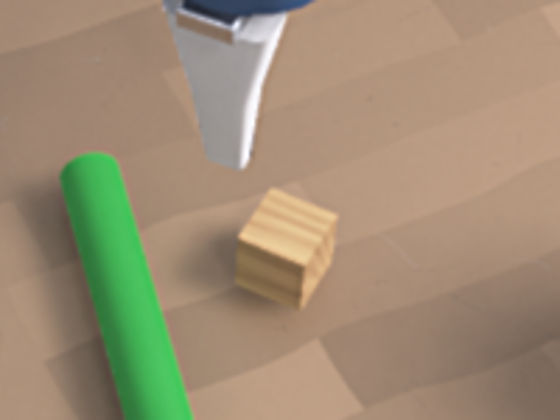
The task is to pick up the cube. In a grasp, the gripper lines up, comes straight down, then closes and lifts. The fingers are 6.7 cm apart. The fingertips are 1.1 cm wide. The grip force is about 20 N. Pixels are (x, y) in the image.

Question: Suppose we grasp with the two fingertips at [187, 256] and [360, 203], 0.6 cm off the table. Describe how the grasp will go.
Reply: It slips out as the fingers close.
